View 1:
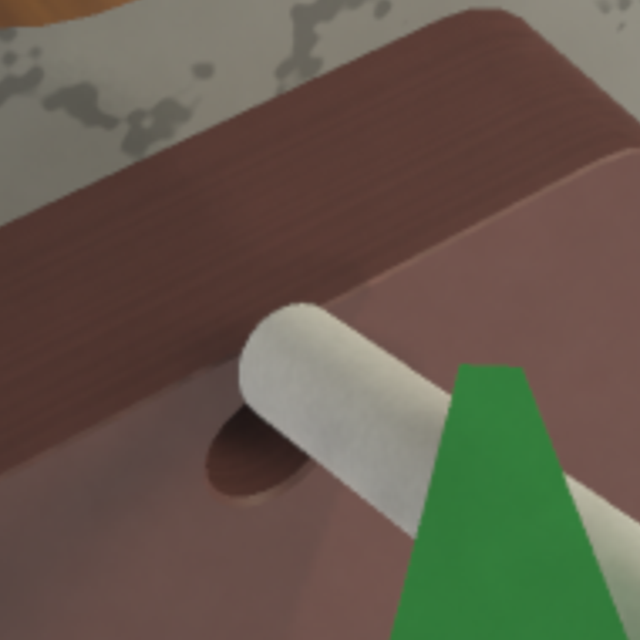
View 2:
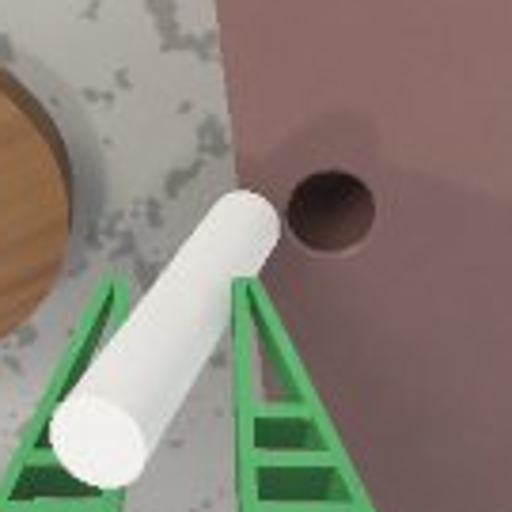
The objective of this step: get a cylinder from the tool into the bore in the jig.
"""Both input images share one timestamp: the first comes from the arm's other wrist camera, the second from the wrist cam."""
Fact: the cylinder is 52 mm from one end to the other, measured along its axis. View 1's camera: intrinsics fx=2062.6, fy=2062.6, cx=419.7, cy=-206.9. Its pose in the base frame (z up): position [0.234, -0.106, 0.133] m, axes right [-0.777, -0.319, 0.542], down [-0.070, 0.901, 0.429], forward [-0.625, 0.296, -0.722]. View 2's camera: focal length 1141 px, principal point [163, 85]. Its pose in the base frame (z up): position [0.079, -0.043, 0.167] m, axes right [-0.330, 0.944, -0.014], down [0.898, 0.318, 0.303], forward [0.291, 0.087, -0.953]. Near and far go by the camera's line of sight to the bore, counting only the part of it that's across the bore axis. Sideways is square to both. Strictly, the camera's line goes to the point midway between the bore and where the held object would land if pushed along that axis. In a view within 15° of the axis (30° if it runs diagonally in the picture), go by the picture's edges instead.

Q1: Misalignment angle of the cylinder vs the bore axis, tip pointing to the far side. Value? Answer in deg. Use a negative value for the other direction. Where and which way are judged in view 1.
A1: 16

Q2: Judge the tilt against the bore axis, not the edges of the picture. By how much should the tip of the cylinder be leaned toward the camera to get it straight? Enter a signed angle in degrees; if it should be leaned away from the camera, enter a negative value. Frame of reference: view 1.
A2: 16°

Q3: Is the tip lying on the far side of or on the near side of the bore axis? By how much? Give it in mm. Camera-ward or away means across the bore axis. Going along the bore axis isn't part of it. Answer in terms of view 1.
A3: 10.7 mm to the near side

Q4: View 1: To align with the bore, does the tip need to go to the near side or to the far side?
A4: far side

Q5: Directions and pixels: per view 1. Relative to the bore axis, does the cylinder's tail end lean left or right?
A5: right

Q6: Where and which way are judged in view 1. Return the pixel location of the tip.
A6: [291, 361]

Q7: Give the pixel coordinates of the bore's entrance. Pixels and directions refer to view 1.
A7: [273, 443]

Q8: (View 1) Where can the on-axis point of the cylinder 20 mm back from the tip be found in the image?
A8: [428, 462]

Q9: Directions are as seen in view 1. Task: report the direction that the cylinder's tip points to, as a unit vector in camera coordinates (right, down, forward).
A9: [-0.54, -0.13, 0.83]

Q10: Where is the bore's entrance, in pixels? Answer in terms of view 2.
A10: [331, 214]

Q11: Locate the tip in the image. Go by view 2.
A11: [245, 224]

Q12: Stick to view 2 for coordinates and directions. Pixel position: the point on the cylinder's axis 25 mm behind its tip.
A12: [187, 308]

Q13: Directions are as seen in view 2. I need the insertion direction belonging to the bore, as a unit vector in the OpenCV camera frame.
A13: [0.01, -0.30, 0.95]

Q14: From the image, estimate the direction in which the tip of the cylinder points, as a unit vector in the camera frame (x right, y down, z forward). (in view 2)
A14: [0.32, -0.27, 0.91]

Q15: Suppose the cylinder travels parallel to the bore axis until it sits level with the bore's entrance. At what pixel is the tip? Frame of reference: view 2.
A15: [243, 215]

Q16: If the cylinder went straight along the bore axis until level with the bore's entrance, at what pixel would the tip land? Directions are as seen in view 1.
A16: [272, 338]

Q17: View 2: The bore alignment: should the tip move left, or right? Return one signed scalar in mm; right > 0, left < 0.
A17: 11.6
